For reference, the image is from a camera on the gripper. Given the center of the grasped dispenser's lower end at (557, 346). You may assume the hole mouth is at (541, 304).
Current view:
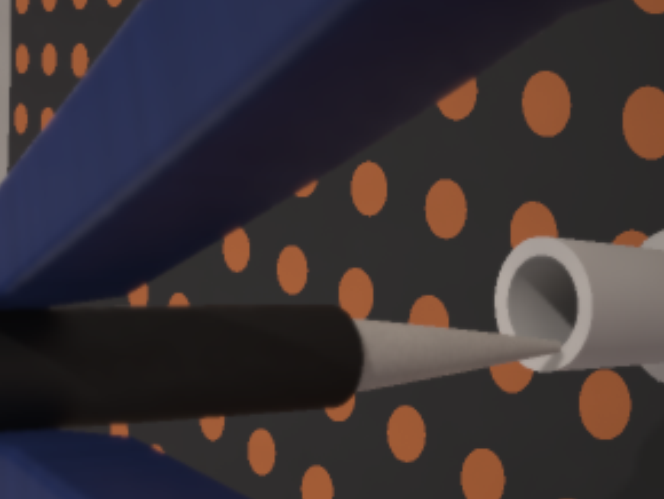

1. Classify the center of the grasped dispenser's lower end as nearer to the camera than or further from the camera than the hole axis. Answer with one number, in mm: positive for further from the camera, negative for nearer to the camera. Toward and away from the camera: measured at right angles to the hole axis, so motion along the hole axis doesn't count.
-5
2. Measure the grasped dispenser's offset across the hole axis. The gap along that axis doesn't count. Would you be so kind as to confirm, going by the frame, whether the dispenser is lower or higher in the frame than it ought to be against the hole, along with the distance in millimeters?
Lower, 6 mm
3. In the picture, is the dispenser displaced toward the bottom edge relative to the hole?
Yes
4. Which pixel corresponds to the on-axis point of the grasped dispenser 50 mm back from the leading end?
(354, 355)
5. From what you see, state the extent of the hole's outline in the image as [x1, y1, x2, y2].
[507, 255, 578, 353]
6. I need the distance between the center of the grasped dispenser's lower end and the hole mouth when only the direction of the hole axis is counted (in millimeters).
3 mm
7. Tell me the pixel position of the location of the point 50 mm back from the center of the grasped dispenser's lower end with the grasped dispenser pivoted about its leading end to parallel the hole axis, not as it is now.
(354, 355)
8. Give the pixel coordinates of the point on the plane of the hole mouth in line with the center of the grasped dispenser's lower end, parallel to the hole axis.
(564, 346)
